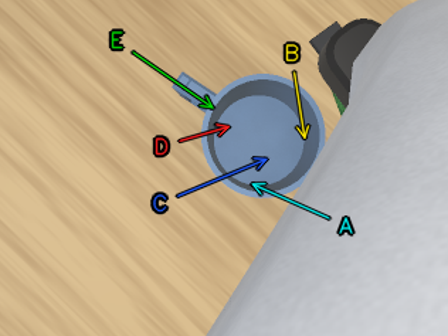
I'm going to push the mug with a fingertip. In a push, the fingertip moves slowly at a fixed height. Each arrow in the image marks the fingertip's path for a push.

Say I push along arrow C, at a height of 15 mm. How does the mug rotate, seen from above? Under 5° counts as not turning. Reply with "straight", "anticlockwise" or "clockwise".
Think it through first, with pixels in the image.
The push goes from [177, 196] to [266, 159].
In the image, it goes mostly right.
The center of mass is at [253, 133].
The push's line passes below the center of mass.
Pushing right, below the center of mass, turns it counterclockwise.
Answer: anticlockwise
